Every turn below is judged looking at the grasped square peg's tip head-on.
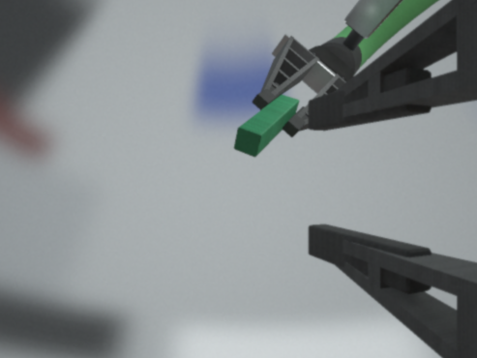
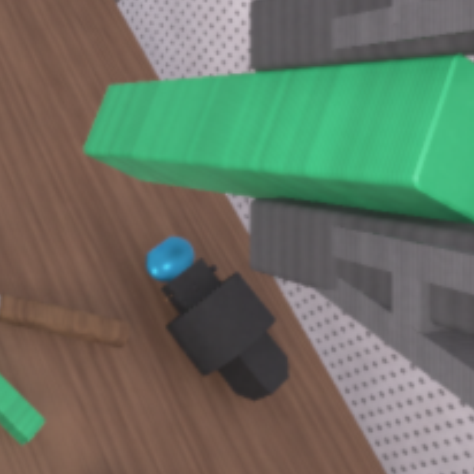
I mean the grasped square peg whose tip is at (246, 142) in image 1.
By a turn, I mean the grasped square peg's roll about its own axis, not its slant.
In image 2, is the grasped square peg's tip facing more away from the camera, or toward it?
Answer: away
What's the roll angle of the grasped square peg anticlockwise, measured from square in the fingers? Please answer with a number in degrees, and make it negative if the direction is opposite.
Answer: +24.3
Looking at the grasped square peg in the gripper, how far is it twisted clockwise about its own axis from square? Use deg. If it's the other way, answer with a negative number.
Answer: -24.3
